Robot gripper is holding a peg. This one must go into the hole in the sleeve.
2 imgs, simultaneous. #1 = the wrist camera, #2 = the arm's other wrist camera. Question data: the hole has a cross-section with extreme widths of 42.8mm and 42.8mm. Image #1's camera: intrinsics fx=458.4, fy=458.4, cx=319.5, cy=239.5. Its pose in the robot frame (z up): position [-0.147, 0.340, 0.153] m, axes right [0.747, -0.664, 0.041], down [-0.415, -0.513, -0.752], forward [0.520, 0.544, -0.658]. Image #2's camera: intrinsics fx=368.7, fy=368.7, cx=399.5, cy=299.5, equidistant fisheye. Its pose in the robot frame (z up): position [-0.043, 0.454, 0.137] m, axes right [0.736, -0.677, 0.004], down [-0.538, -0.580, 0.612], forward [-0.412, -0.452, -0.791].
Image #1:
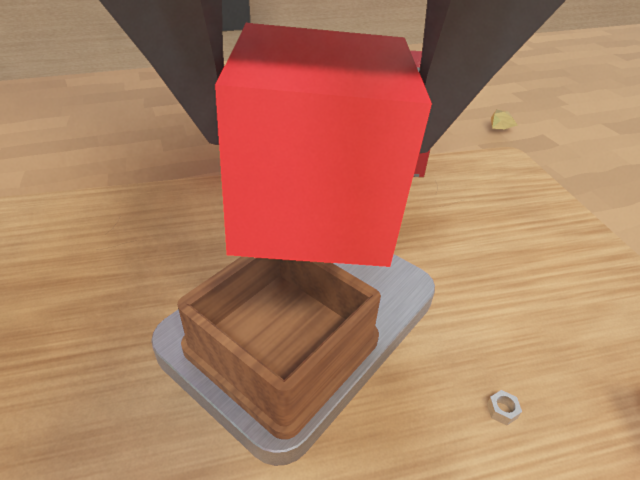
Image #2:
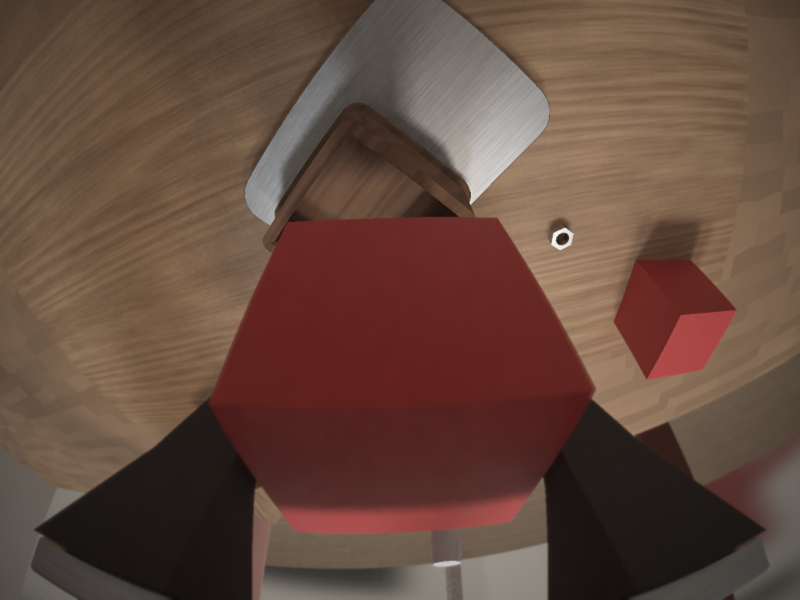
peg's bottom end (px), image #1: (311, 211)
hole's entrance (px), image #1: (281, 298)
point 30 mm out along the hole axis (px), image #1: (279, 231)
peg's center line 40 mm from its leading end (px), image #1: (323, 72)
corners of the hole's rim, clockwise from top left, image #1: (189, 302), (278, 239), (369, 295), (284, 378)
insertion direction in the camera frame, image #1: [-0.04, 0.75, 0.66]
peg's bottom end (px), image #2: (394, 303)
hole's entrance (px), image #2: (365, 230)
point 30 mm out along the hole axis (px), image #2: (356, 287)
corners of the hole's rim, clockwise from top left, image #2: (348, 134), (463, 221), (379, 307), (273, 242)
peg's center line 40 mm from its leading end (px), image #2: (403, 469)
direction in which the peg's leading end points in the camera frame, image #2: [-0.05, -0.60, 0.80]
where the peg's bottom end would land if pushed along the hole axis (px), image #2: (395, 228)
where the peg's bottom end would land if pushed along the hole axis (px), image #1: (308, 298)
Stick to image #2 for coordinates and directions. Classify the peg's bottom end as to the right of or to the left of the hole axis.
right
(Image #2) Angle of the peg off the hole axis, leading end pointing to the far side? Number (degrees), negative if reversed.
1
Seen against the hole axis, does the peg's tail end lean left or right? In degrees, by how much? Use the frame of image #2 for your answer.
right, 2 degrees
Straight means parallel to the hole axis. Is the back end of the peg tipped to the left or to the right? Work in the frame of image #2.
right
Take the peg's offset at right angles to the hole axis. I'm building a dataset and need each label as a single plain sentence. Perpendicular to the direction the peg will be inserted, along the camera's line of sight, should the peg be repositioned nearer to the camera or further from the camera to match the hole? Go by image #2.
It should be repositioned further from the camera.
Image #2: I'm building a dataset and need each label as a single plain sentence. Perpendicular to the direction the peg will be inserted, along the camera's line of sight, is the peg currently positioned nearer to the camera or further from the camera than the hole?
It is positioned nearer to the camera.
